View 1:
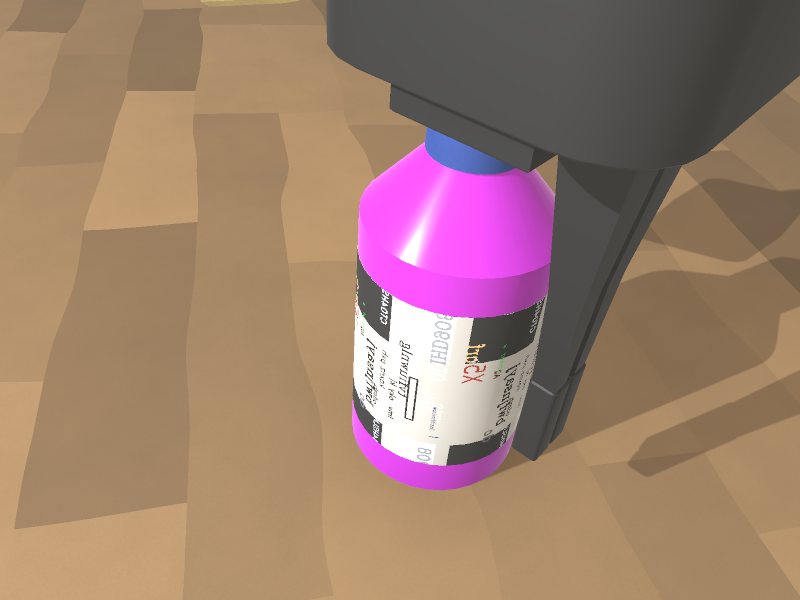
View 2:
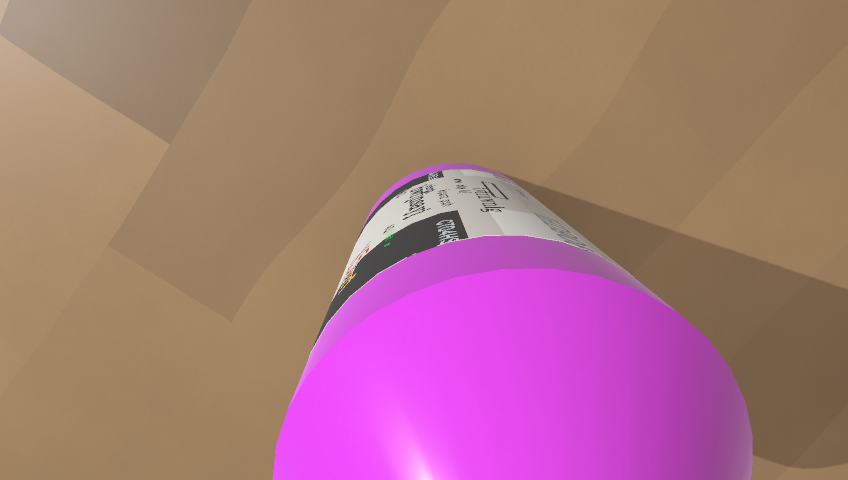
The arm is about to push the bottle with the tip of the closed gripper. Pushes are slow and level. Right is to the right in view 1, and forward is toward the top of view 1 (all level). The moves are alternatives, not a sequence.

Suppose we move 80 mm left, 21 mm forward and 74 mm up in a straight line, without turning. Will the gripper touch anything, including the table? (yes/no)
yes

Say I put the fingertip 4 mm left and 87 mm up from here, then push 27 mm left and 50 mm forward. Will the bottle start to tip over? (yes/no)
yes

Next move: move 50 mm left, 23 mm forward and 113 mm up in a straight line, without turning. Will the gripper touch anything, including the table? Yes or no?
Yes
